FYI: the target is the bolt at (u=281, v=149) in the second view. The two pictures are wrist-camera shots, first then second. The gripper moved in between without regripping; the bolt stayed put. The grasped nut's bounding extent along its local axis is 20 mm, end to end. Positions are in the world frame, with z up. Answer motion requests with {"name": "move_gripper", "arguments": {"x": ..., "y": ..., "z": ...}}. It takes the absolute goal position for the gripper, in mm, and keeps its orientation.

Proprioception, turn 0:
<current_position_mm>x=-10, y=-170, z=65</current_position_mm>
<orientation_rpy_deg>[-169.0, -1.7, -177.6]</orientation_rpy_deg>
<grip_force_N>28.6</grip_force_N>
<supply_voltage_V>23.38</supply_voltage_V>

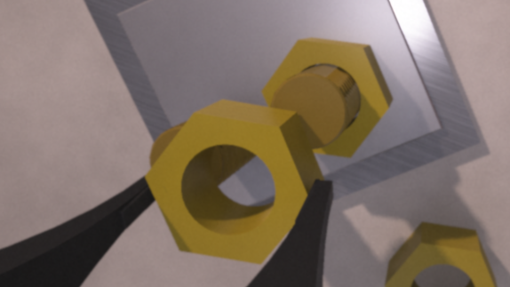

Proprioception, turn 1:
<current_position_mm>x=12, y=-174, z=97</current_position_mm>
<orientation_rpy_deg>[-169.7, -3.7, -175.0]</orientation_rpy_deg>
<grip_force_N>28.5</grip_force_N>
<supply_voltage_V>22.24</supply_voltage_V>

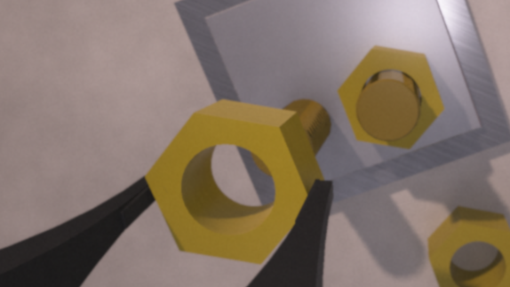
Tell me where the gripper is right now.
x=12, y=-174, z=97
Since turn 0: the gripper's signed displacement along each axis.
x=22, y=-4, z=32
